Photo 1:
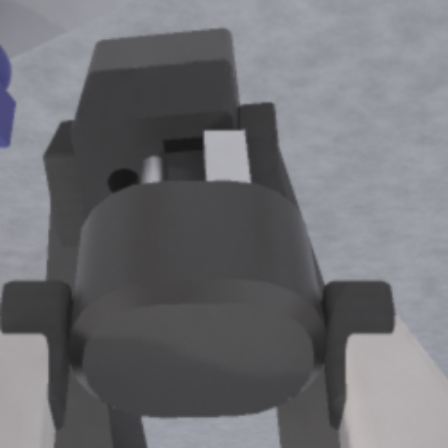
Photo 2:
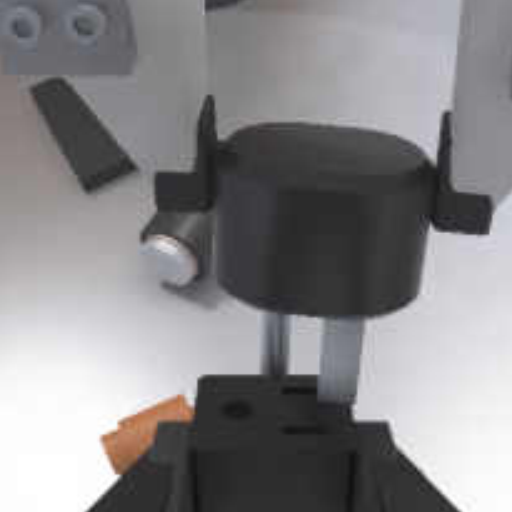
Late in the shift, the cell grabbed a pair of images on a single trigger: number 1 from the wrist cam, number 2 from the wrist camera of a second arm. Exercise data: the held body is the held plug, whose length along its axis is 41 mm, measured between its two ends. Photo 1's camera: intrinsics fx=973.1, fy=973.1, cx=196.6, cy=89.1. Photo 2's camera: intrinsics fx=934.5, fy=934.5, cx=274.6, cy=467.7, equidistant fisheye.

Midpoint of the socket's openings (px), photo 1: [159, 180]
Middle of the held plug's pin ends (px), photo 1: [191, 166]
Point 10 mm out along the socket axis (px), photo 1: [155, 215]
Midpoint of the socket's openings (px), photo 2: [273, 409]
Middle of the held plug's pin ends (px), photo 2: [308, 377]
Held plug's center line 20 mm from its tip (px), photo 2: [317, 271]
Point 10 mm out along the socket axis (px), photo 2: [273, 356]
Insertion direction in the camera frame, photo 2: [0.00, 0.82, 0.57]
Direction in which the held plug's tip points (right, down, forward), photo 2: [-0.05, 0.77, 0.64]
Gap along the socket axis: 3.7 mm
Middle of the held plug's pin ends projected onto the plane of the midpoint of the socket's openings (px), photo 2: [308, 396]
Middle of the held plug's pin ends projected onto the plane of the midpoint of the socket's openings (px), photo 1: [192, 154]

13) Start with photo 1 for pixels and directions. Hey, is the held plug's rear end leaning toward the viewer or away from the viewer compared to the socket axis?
Away

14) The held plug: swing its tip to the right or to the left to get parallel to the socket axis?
Right

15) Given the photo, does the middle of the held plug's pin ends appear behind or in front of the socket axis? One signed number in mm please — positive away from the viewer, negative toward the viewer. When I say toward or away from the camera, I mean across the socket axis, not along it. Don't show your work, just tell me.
-5.6

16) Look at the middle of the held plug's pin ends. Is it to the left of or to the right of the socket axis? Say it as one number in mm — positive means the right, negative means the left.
4.9

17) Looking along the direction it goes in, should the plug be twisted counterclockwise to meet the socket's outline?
Yes.

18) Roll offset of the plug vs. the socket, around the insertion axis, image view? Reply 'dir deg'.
cw 7

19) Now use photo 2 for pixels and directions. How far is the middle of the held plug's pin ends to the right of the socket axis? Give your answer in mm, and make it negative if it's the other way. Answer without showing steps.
5.8

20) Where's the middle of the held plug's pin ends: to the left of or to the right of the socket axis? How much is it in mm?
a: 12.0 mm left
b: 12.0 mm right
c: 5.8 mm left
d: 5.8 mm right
d

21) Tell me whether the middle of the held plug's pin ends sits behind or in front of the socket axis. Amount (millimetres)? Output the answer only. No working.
Behind, 4.6 mm

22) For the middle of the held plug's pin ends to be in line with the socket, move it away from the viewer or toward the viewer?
Toward
